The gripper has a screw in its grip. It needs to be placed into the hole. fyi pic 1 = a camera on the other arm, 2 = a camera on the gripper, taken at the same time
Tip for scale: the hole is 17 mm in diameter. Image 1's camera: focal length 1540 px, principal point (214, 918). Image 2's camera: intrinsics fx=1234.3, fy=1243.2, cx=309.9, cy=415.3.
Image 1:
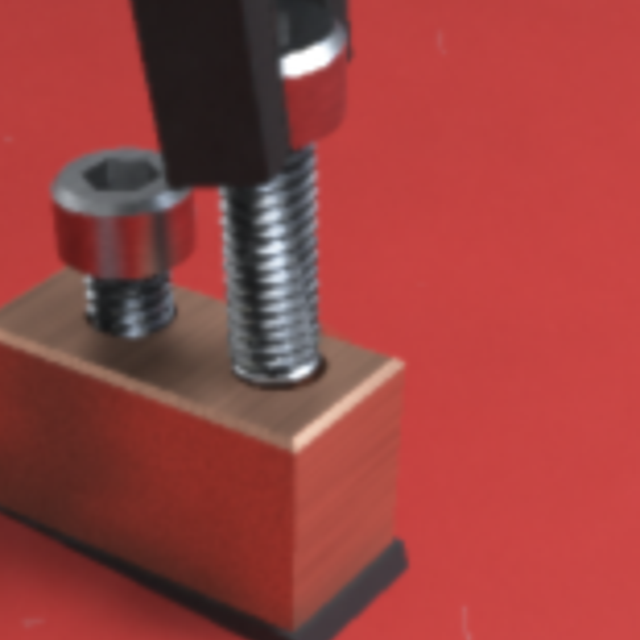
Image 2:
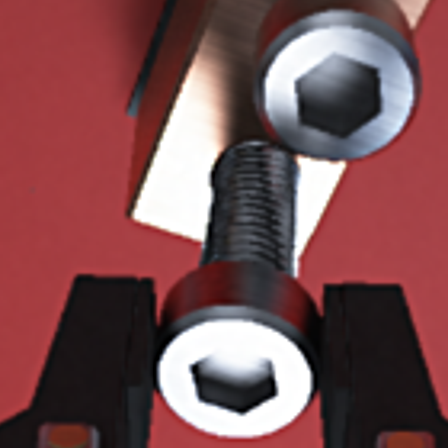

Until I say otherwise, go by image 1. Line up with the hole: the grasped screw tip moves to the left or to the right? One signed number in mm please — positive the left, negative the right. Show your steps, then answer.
Tip at (274, 359), hole at (279, 365)
Gap along the axis ≈ 0.7 mm
Pushed straight in, it lands at (274, 363)
Its miss has a component of 4.7 px to the left
Scale that way ≈ 5.74 px/mm
Offset = 4.7 / 5.74 = 0.8 mm
Answer: -0.8
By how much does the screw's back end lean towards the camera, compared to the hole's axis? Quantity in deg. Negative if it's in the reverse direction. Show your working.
If it were straight, the screw would be seen about 61° from end-on
It's seen about 58° from end-on
Its back end leans 61 - 58 = 3° nearer to the camera, so its tip points further from the camera
Answer: +3
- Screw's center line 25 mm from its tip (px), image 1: (268, 219)
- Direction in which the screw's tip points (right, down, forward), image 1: [0.07, 0.61, 0.79]
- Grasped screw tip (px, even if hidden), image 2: (258, 178)
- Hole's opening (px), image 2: (255, 180)
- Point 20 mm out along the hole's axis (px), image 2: (256, 249)
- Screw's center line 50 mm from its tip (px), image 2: (236, 363)
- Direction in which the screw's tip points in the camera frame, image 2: [0.03, -0.68, 0.73]
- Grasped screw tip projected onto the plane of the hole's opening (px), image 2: (258, 176)
